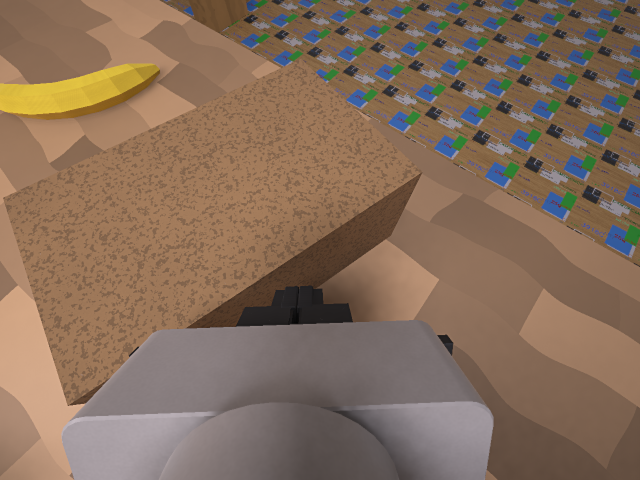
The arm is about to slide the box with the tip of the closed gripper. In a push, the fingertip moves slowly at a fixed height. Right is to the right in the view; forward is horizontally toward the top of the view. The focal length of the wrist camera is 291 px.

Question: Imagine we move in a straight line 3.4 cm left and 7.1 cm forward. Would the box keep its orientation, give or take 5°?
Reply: No.

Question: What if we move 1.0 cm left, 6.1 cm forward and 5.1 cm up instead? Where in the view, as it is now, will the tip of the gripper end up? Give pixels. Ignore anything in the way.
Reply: (274, 148)

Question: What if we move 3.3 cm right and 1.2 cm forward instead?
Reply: (362, 286)

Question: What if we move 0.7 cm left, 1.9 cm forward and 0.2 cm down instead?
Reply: (288, 275)

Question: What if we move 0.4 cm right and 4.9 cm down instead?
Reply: (310, 323)
